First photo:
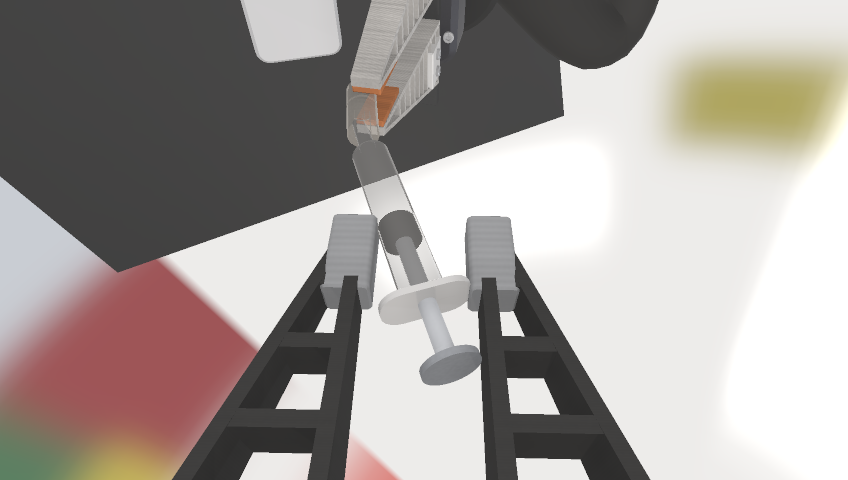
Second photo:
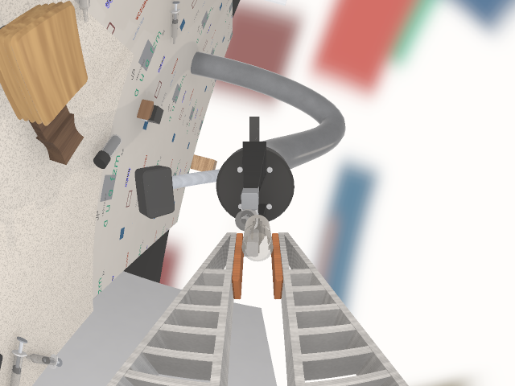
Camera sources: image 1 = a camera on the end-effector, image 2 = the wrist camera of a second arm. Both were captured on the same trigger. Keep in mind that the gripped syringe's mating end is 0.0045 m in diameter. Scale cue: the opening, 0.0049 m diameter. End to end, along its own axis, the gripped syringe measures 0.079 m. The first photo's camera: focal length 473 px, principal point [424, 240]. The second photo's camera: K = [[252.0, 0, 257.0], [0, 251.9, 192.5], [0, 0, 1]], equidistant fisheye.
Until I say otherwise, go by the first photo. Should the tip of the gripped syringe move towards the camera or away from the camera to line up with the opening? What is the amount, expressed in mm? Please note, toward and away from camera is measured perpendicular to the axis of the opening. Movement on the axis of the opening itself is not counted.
Away, 6 mm
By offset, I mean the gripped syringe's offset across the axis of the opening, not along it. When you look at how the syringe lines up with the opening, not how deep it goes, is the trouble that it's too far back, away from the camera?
No
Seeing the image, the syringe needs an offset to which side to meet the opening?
The right
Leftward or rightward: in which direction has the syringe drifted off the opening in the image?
Leftward
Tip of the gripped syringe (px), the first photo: [358, 123]
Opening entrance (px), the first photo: [363, 134]
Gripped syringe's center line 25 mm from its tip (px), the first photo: [380, 180]
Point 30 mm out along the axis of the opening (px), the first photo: [366, 205]
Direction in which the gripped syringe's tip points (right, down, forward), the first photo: [-0.30, -0.73, 0.62]
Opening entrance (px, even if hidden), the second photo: [257, 226]
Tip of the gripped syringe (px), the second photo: [243, 222]
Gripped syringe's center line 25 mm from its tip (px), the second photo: [246, 219]
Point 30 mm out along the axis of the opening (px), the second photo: [257, 210]
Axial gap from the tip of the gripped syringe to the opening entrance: 2 mm
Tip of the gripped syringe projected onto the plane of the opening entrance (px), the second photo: [243, 224]
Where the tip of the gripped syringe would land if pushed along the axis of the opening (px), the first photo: [358, 118]
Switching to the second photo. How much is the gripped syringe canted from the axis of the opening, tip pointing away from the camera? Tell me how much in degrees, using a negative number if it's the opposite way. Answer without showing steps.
-11
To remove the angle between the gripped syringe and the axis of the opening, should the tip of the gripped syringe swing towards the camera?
No
